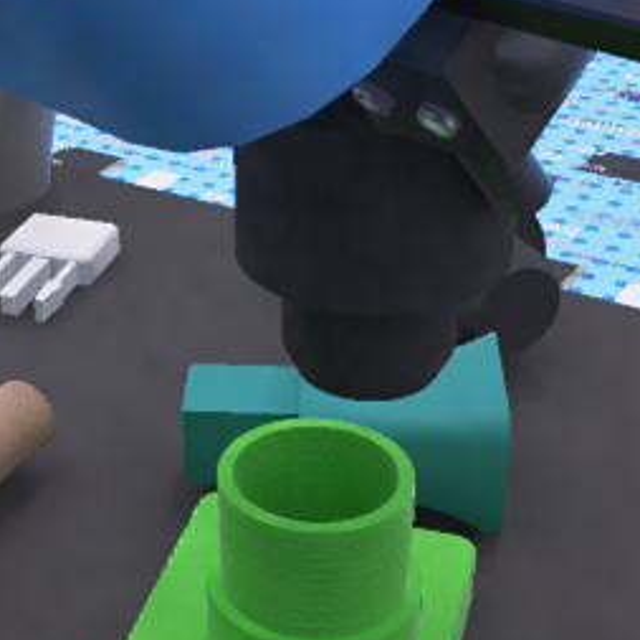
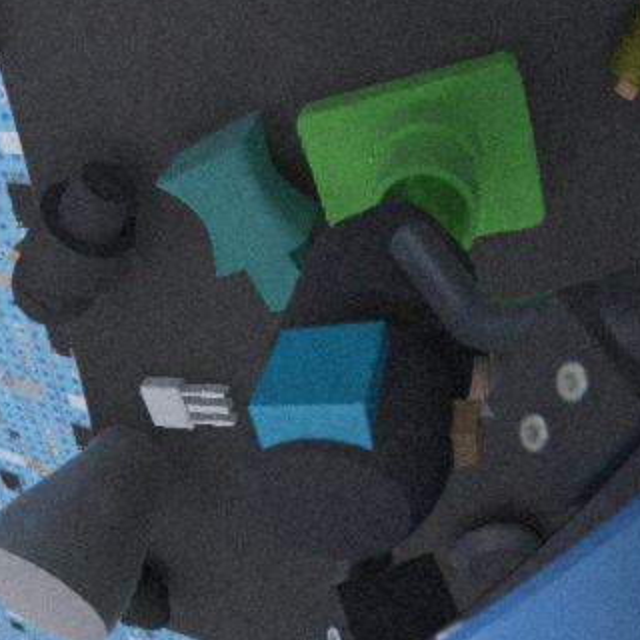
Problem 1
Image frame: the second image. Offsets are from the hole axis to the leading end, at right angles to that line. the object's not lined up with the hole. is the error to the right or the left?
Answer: to the left

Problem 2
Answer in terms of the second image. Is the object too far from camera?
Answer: No

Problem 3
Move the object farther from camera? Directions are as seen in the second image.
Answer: Yes
